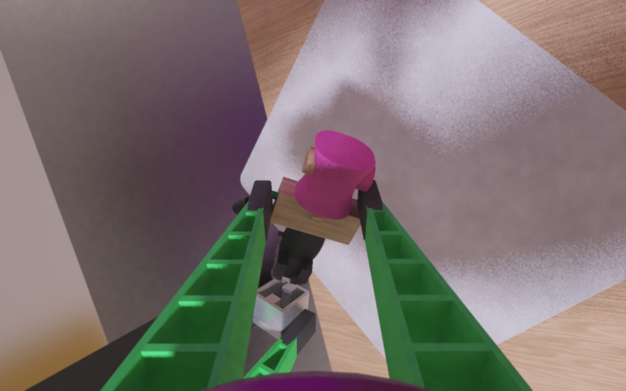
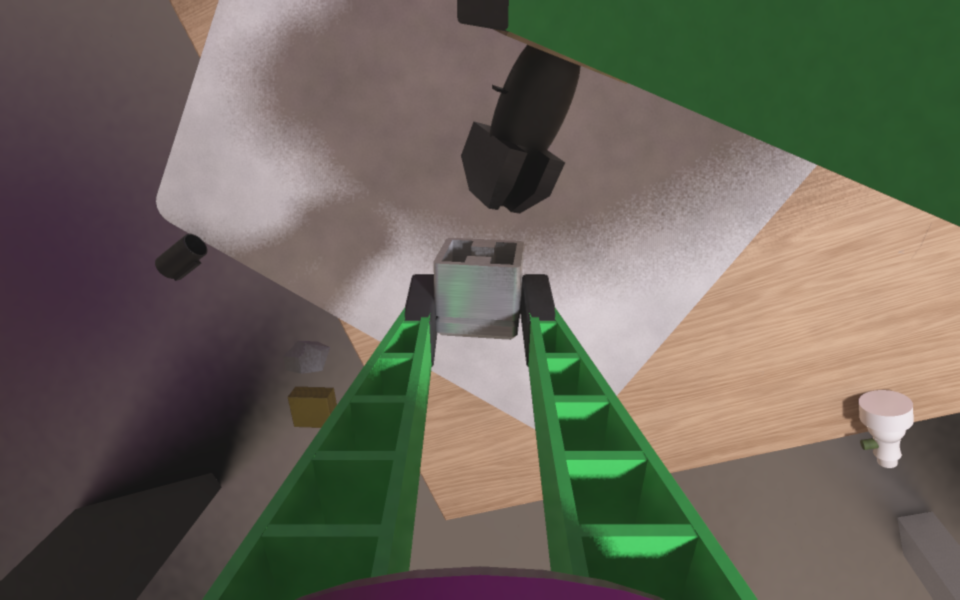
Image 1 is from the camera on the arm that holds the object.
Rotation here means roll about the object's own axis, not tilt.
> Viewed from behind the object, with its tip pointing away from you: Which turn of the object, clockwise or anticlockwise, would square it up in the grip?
anticlockwise

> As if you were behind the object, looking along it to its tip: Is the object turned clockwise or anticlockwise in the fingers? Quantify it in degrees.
clockwise, 3 degrees

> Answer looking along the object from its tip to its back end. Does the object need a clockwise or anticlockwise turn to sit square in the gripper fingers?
clockwise
